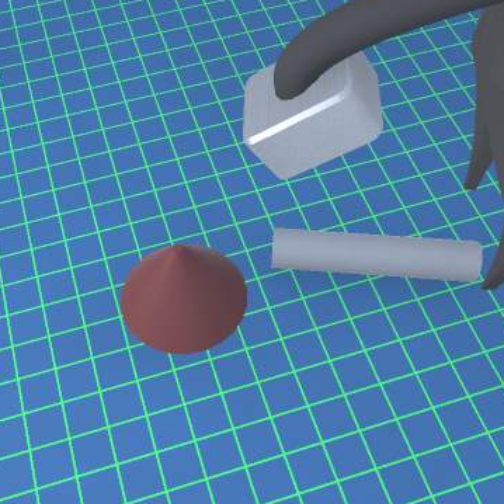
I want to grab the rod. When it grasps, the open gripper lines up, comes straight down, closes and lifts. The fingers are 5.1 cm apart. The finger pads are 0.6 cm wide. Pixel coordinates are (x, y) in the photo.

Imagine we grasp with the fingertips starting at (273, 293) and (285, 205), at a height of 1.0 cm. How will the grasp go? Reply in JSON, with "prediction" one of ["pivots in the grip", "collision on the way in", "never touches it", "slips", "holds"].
{"prediction": "holds"}
